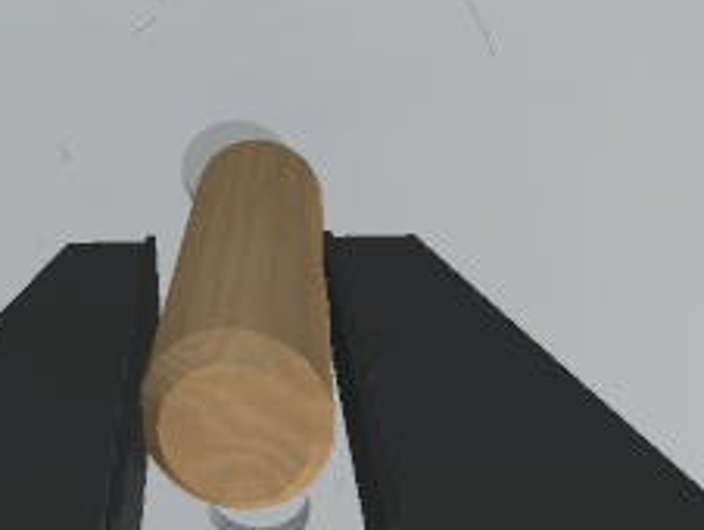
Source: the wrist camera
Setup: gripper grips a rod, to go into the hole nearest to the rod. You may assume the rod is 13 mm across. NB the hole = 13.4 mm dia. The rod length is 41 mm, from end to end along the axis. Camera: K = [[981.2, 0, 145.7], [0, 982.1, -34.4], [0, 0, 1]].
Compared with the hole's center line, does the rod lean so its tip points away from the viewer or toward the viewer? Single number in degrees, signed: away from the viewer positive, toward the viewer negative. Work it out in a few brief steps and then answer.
If it were straight, the rod would be seen about 27° from end-on
It's seen about 22° from end-on
Its tail end leans 27 - 22 = 5° toward the viewer, so its tip points away from the viewer
=> +5

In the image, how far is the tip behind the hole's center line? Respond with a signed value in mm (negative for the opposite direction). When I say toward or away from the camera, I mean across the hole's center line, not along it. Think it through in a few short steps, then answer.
Tip at (259, 194), hole at (237, 173)
Gap along the axis ≈ 11.9 mm
Pushed straight in, it lands at (257, 146)
Its miss has a component of 26.8 px toward the viewer
Scale that way ≈ 7.86 px/mm
Offset = 26.8 / 7.86 = 3.4 mm
=> -3.4

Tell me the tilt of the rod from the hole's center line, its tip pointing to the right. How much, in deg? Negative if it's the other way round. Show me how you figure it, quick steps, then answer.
Tip at (259, 194)
30 mm back along its center line: (243, 345)
If it were straight, that would be at (266, 379)
The difference has a component of 23.1 px to the left
At about 13.33 px/mm, that's 23.1 / 13.33 = 1.7 mm
Its tail end leans asin(1.7 / 30) = 3° that way, so its tip points to the right
=> +3
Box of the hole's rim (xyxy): [181, 120, 294, 224]
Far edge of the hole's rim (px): (238, 224)
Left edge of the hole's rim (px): (181, 172)
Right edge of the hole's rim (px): (294, 173)
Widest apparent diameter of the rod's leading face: 95 px
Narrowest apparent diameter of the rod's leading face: 88 px
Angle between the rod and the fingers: 6 deg
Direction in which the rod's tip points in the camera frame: [0.15, -0.15, 0.98]
